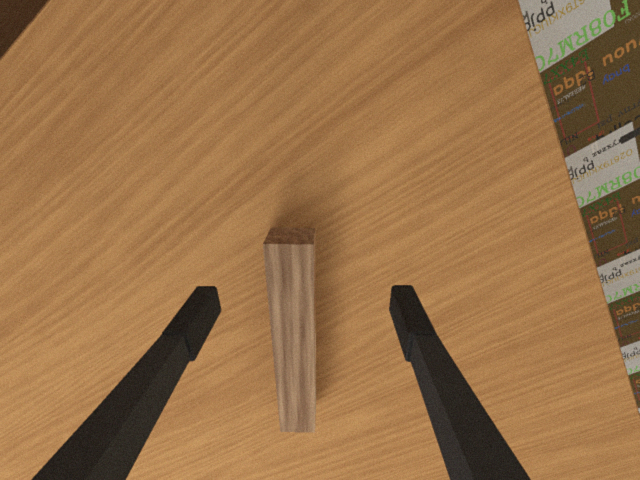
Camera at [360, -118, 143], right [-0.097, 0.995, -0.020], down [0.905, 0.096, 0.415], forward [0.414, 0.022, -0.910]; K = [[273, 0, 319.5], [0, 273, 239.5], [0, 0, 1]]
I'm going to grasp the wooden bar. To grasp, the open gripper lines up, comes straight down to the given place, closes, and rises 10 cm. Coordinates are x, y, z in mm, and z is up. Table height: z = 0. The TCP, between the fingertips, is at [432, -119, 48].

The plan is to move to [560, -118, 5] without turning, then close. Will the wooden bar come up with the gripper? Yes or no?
Yes

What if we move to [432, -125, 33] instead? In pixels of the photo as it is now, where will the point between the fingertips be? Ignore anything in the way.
[294, 278]

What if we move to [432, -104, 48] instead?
[340, 301]

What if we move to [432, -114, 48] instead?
[317, 299]
